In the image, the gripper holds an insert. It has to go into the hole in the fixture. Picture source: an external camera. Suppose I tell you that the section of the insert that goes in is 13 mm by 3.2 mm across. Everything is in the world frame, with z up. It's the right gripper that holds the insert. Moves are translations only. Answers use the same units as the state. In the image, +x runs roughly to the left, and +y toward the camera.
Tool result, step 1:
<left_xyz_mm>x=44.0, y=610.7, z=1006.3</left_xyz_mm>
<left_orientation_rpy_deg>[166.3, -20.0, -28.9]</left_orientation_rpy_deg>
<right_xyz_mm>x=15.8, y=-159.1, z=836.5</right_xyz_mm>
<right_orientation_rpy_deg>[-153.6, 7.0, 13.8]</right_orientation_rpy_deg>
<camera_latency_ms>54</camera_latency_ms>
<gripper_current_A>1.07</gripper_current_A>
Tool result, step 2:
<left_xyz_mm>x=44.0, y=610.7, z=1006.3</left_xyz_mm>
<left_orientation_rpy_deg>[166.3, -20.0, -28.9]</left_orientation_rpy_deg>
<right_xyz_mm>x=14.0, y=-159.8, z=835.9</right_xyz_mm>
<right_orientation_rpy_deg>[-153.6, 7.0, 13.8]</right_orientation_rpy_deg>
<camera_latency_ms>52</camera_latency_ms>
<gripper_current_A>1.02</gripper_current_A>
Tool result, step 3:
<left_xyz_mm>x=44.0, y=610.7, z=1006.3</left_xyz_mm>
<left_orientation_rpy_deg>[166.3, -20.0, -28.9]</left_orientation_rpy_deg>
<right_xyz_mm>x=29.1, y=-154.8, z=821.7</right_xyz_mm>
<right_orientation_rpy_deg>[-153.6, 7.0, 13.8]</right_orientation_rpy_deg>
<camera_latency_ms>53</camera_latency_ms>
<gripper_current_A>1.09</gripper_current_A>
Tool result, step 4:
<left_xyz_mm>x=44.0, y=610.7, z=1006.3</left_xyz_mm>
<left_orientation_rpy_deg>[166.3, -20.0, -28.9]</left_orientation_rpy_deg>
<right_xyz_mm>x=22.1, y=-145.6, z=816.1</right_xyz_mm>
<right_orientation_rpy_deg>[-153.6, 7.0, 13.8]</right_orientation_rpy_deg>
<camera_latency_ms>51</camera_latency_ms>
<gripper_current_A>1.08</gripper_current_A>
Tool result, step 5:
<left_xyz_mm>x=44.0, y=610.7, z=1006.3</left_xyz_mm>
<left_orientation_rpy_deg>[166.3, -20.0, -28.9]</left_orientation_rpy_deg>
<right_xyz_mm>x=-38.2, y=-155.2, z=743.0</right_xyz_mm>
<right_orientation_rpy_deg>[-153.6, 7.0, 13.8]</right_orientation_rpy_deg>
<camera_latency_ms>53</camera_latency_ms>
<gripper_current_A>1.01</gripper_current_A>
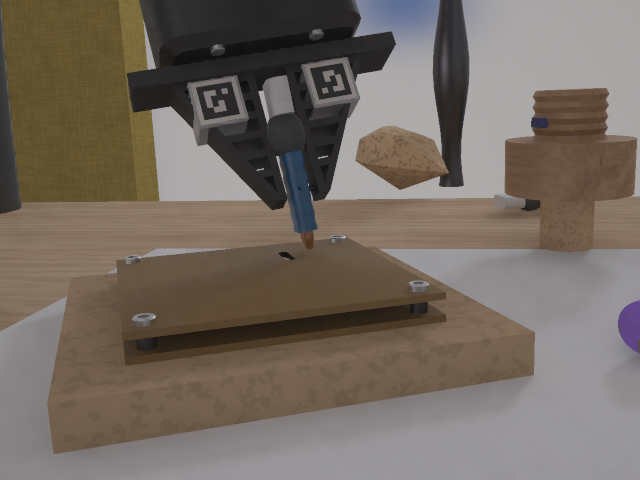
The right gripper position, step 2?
x=14.0, y=-159.8, z=835.9
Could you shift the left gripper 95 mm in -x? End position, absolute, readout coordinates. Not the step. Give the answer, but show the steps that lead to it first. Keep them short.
Now at x=44.0, y=610.7, z=1006.3
Move by x=-95.0, y=0.0, z=0.0
x: 44.0 - 95.0 = -51.0
y: 610.7 + 0.0 = 610.7
z: 1006.3 + 0.0 = 1006.3
Answer: x=-51.0, y=610.7, z=1006.3
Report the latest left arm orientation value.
[166.3, -20.0, -28.9]
